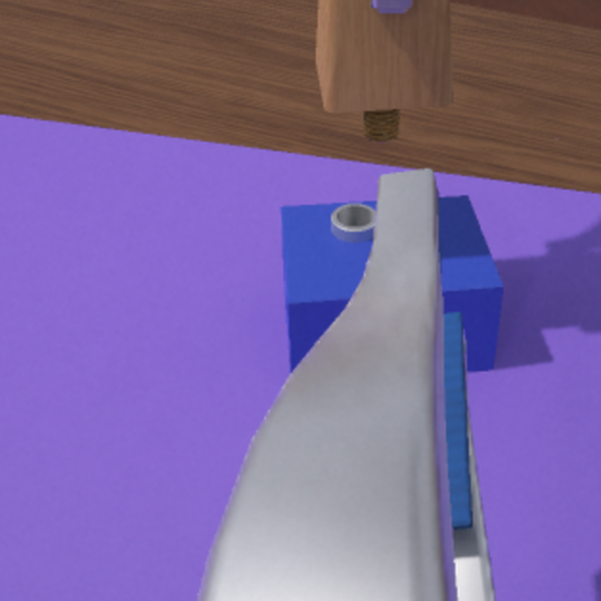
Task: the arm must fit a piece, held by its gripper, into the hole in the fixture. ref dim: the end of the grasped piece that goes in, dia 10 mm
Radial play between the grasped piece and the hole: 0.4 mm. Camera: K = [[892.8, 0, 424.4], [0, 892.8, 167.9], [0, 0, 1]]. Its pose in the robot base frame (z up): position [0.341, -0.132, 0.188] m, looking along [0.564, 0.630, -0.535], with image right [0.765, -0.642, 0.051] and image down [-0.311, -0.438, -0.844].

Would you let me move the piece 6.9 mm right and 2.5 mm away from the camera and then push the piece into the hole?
Not yet. That move goes the wrong way. Shift the piece 6.9 mm left and 2.5 mm away from the camera. Then push it straight in.

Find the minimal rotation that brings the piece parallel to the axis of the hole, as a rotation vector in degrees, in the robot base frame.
[1, 1, 0]

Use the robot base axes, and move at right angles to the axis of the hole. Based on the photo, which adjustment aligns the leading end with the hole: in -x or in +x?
-x

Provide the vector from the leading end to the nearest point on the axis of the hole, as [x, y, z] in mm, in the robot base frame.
[-3.9, 6.2, 0.0]

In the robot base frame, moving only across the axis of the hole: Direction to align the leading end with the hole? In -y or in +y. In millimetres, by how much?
+y, 6.2 mm

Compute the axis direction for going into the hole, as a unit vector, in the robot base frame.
[0.00, 0.00, -1.00]

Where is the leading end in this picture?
(381, 134)

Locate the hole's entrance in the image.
(355, 216)

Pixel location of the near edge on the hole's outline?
(354, 227)

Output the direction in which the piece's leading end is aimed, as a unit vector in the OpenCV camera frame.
[-0.03, 0.85, 0.53]

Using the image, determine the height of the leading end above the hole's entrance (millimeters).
29.2 mm

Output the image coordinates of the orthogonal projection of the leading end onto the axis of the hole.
(356, 129)

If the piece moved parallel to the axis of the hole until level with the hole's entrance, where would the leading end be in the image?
(378, 221)

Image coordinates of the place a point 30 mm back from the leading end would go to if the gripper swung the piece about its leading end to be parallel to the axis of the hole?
(384, 32)
